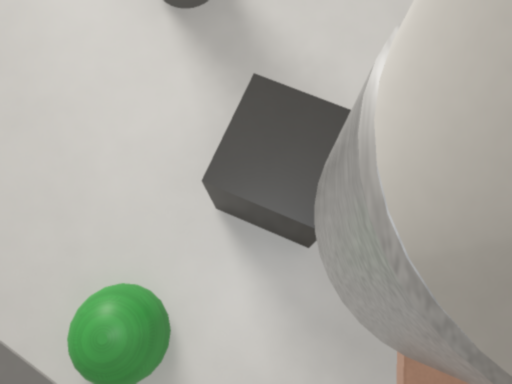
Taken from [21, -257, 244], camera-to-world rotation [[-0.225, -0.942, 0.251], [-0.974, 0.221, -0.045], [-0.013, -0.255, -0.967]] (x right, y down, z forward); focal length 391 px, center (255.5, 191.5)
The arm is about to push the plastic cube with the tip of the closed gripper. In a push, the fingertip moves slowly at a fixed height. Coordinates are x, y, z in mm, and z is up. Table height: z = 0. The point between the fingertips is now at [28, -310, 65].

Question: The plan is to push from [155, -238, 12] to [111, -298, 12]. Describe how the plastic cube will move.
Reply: It slides, and turns clockwise by about 35° (seen from above).

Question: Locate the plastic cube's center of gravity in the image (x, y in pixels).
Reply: [283, 168]
